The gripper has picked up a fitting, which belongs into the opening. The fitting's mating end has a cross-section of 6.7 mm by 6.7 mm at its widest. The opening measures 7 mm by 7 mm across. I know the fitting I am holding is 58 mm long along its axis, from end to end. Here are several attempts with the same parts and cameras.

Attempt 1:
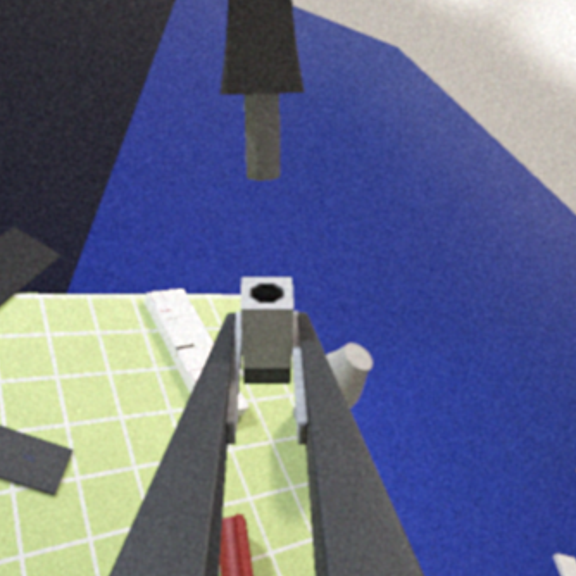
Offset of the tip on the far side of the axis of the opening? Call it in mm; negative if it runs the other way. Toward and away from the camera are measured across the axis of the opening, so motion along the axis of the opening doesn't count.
3
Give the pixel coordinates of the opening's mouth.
x=266, y=292
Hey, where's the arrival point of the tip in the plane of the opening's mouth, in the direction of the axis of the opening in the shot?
x=263, y=284

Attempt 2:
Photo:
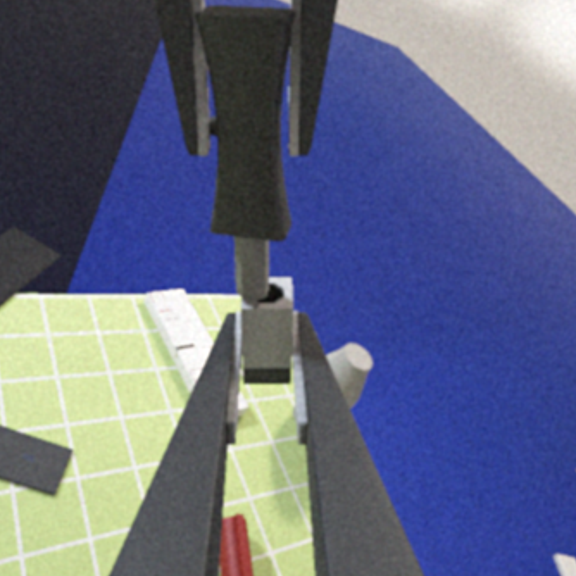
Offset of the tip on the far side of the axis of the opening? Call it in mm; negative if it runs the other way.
-1
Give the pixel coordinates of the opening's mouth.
x=266, y=292
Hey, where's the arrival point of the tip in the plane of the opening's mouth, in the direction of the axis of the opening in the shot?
x=252, y=295

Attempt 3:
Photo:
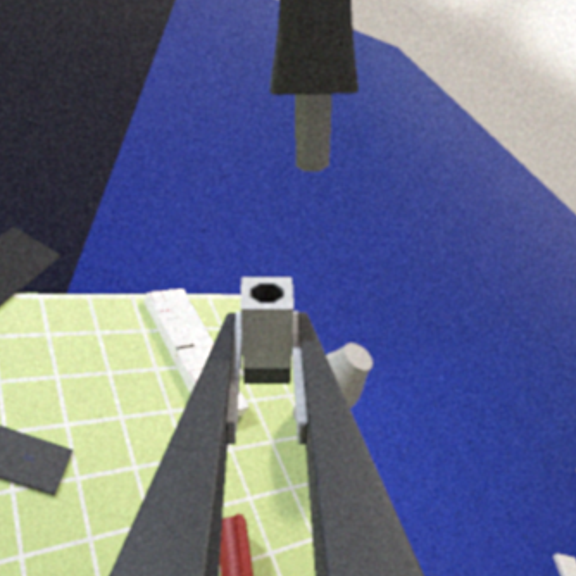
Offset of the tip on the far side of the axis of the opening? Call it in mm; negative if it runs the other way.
4
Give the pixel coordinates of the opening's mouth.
x=266, y=292
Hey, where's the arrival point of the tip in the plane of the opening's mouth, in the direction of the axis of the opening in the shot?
x=306, y=283

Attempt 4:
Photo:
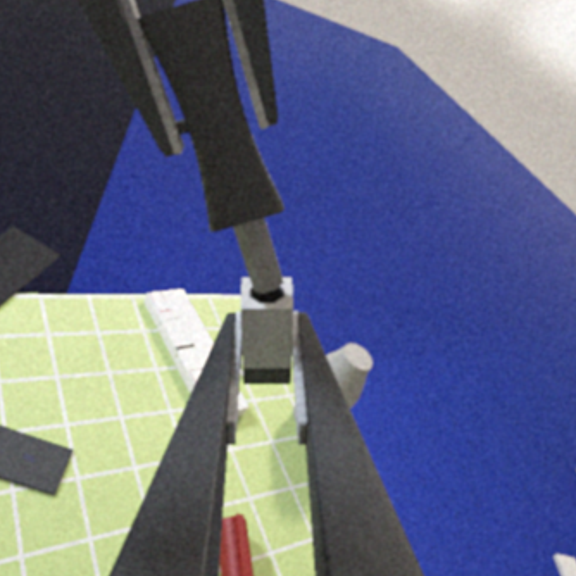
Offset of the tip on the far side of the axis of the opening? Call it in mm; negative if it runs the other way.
-2
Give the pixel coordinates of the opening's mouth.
x=266, y=292
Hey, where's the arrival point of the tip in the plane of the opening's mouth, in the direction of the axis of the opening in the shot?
x=268, y=297

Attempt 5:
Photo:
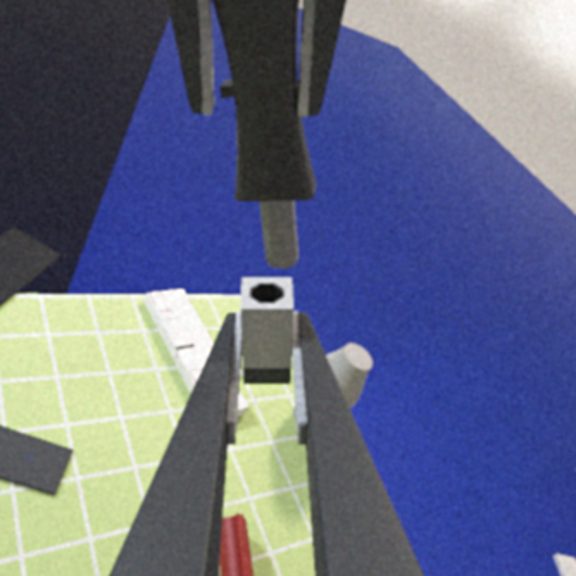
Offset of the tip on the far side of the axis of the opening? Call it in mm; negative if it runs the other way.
1
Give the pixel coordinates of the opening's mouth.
x=266, y=292
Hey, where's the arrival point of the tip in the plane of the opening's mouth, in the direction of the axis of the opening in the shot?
x=282, y=291

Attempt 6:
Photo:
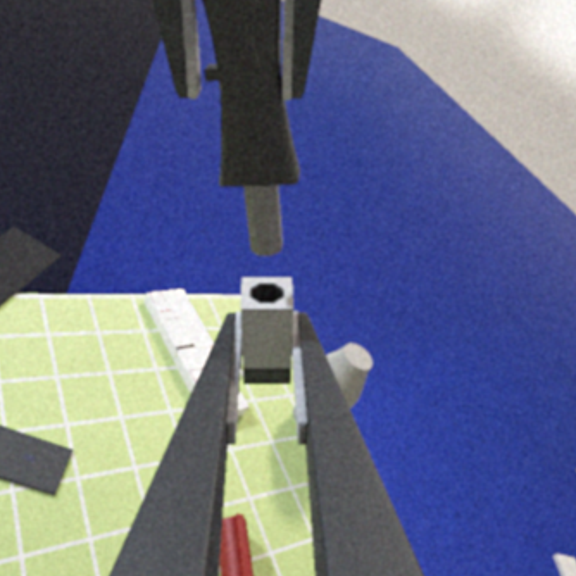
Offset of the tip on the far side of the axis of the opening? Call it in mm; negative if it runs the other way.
2
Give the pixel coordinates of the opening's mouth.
x=266, y=292
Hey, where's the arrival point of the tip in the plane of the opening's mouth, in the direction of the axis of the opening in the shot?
x=267, y=288

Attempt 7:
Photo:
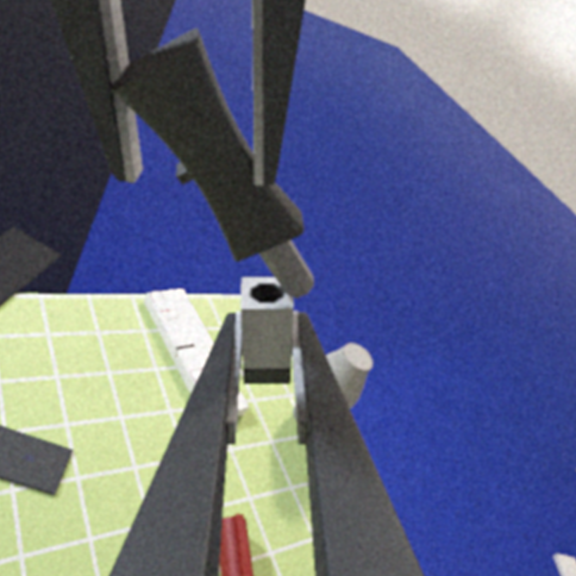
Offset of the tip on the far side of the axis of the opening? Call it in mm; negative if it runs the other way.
0
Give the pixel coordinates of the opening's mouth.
x=266, y=292
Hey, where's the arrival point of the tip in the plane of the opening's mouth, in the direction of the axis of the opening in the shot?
x=300, y=292

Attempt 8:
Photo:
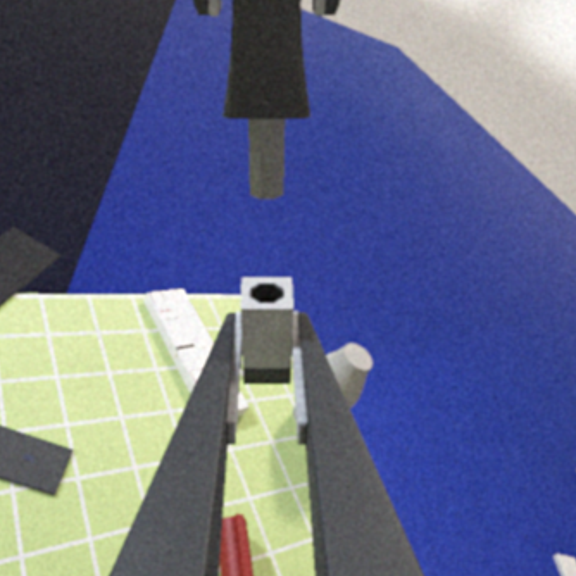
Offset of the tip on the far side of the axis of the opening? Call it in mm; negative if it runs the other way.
0
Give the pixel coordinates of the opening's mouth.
x=266, y=292
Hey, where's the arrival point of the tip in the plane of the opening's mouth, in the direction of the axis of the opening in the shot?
x=266, y=292
